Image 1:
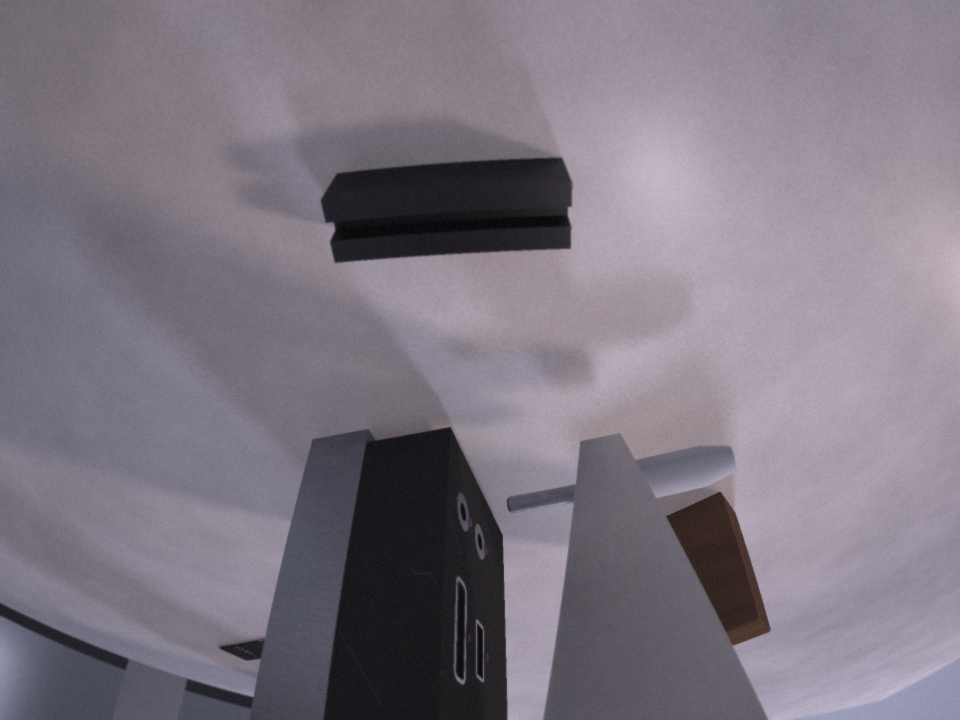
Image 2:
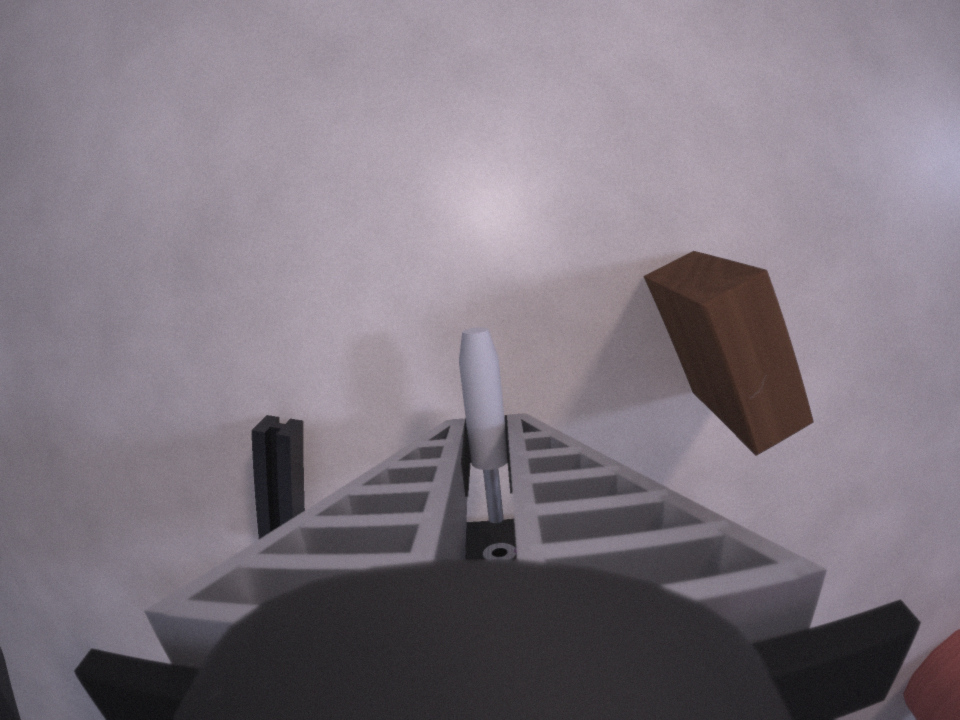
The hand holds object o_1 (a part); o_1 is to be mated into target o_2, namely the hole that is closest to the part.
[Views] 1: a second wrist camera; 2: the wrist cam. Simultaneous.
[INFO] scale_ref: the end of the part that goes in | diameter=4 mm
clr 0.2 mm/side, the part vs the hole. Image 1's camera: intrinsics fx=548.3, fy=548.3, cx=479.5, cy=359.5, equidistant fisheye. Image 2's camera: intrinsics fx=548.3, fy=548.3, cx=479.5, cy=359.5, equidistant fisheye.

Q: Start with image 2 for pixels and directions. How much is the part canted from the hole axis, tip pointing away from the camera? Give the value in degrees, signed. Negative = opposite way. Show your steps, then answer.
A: Tip at (496, 520)
50 mm back along its center line: (476, 337)
If it were straight, that would be at (477, 337)
The difference has a component of 0.0 px further from the camera
At about 0.99 px/mm, that's 0.0 / 0.99 = 0.0 mm
Its tail end leans asin(0.0 / 50) = 0° that way
Answer: 0

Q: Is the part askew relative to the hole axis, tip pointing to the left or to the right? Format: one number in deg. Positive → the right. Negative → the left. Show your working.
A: Tip at (496, 520)
50 mm back along its center line: (476, 337)
If it were straight, that would be at (477, 337)
The difference has a component of 1.7 px to the left
At about 4.29 px/mm, that's 1.7 / 4.29 = 0.4 mm
Its tail end leans asin(0.4 / 50) = 0° that way
Answer: 0

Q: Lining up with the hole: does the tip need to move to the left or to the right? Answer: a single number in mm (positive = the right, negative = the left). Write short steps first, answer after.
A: Tip at (496, 520), hole at (499, 552)
Gap along the axis ≈ 10.7 mm
Pushed straight in, it lands at (499, 553)
Its miss has a component of 0.1 px to the left
Scale that way ≈ 3.64 px/mm
Offset = 0.1 / 3.64 = 0.0 mm
Answer: 0.0
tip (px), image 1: (508, 505)
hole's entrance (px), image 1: (463, 511)
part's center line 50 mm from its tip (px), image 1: (724, 460)
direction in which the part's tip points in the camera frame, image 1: [-0.96, 0.21, 0.18]
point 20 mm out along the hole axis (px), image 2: (493, 490)
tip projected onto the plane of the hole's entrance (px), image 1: (463, 512)

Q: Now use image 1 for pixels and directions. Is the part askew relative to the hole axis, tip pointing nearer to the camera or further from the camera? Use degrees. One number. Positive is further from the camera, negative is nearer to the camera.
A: 0

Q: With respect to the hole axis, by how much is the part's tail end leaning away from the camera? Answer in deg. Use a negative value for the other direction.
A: 0
